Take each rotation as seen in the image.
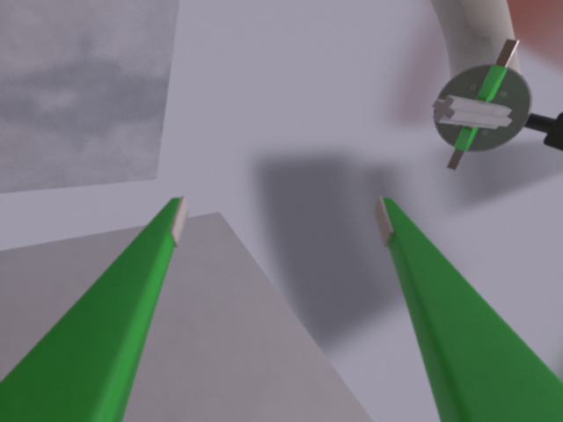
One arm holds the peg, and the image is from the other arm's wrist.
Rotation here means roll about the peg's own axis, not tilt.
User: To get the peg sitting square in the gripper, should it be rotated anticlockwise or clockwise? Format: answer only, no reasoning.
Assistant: Anticlockwise
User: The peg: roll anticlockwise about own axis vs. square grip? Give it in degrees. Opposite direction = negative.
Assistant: -15.0
